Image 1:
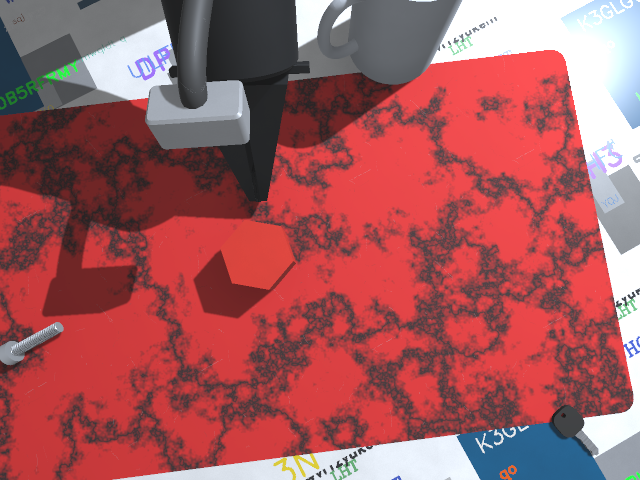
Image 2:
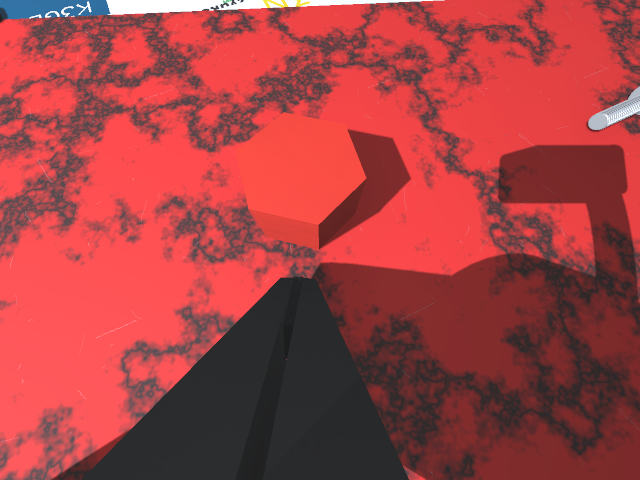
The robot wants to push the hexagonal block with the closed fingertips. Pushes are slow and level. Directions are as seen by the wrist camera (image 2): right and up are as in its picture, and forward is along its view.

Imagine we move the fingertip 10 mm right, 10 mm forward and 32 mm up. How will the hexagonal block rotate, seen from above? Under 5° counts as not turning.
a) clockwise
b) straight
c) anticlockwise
c
